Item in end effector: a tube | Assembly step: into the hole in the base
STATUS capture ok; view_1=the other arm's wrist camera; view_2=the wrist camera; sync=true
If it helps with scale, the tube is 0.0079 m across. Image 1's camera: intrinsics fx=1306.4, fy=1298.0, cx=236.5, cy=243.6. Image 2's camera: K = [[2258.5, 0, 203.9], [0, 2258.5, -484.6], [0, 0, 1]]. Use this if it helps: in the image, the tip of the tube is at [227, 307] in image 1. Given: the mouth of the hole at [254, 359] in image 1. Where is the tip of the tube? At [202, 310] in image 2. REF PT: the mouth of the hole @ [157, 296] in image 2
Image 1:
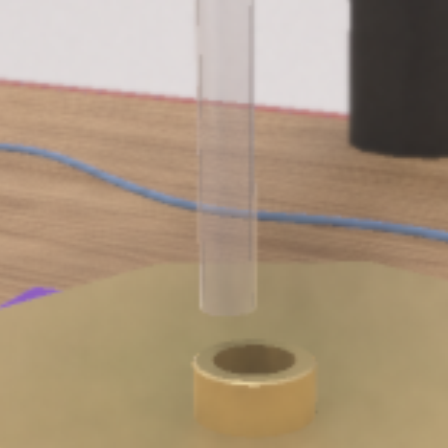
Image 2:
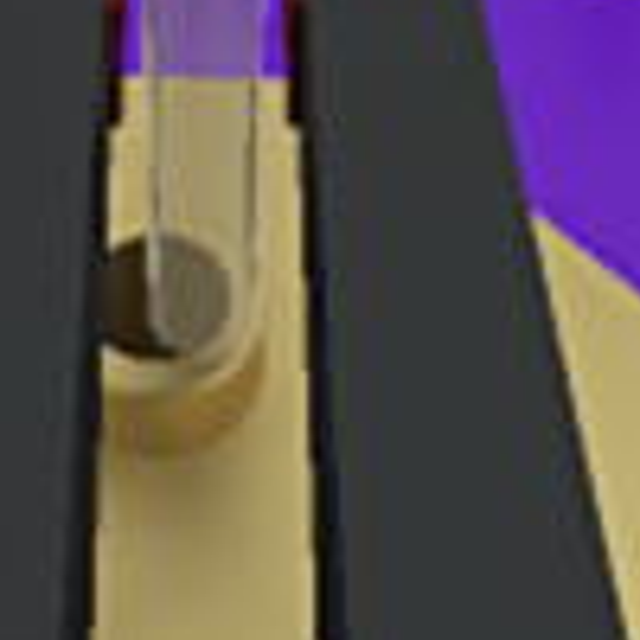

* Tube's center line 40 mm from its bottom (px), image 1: [224, 22]
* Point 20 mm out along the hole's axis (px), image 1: [254, 220]
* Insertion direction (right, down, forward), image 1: [0.01, 0.96, 0.28]
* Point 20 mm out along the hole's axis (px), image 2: [154, 126]
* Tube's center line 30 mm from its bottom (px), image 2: [203, 38]
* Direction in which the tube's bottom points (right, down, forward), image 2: [0.00, 0.81, 0.59]
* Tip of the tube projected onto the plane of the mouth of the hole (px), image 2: [202, 358]
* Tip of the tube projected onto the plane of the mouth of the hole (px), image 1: [228, 346]
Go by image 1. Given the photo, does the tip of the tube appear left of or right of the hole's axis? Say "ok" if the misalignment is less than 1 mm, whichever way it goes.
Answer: Left
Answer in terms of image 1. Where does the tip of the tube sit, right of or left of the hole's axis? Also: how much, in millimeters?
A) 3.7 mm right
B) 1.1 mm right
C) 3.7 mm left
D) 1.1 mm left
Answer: C
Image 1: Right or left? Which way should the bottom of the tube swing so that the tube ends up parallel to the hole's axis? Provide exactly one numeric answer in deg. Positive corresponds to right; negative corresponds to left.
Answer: 0
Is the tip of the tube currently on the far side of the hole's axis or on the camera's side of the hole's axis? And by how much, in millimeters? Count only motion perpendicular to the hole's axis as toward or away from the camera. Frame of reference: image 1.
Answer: Far side, 5.3 mm
